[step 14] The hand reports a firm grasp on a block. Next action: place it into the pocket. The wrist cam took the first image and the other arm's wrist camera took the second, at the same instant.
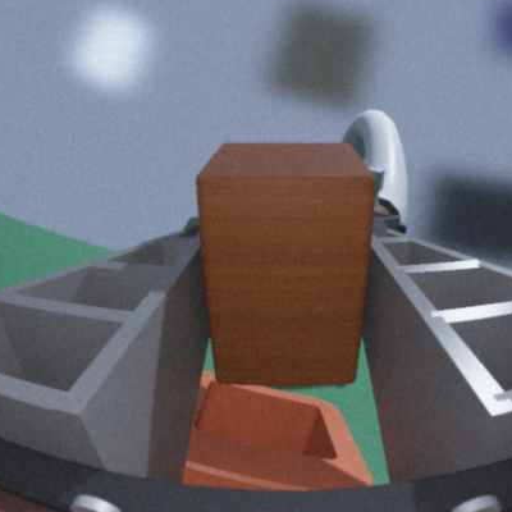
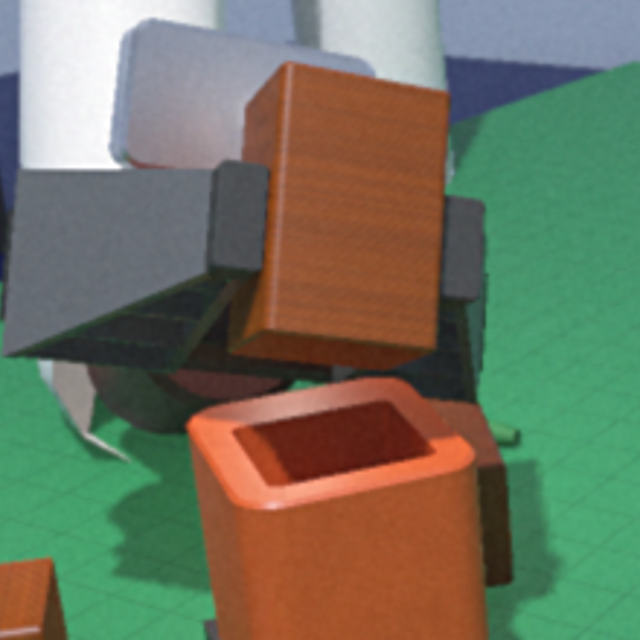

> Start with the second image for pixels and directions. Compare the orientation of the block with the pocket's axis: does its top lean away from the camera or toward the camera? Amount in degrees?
away, 28°
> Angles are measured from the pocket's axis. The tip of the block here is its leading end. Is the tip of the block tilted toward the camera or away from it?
toward
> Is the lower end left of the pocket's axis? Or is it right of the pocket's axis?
right
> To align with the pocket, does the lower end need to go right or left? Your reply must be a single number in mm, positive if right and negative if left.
-1.4
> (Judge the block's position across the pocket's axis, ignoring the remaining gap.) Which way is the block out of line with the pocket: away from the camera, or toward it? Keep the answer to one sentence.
It is out of line toward the camera.
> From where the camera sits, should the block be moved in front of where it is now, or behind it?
behind
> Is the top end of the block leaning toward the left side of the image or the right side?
Right side
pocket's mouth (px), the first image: (266, 417)
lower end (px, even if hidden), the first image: (285, 344)
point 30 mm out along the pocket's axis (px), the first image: (298, 313)
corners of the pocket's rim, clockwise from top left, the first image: (210, 379), (319, 405), (339, 460), (192, 428)
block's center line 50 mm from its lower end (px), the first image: (285, 157)
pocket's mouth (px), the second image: (332, 441)
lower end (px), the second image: (329, 352)
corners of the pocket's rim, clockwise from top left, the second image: (228, 428), (387, 398), (440, 454), (269, 489)
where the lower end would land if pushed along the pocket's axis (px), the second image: (340, 449)
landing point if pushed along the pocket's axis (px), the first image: (265, 409)
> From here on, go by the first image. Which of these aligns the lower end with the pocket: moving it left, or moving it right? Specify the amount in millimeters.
right, 0.9 mm
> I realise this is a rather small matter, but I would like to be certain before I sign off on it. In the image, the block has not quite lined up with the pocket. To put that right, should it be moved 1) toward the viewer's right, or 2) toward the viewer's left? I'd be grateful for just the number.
1
